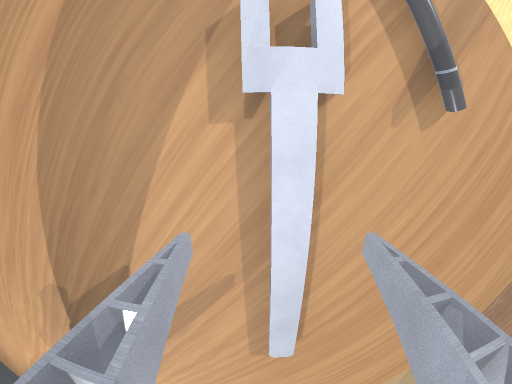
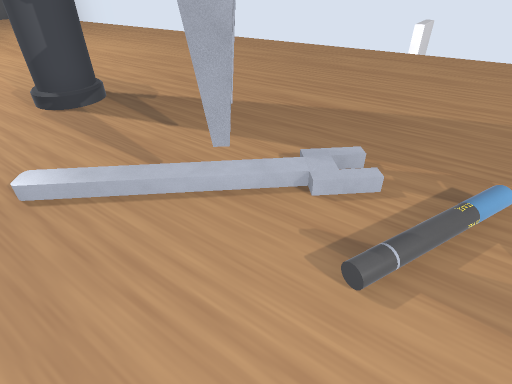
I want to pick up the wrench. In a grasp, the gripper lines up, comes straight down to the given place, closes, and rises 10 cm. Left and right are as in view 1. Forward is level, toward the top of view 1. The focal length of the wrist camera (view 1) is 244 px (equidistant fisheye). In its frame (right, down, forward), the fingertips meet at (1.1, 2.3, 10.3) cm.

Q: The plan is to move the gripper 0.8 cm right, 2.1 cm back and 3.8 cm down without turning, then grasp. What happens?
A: It's held firmly, and lifts cleanly.

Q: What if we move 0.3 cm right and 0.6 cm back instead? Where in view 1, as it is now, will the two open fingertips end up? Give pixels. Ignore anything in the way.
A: (199, 253) and (366, 252)

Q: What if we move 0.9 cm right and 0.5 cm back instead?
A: (212, 252) and (378, 250)

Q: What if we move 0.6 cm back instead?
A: (193, 254) and (361, 253)
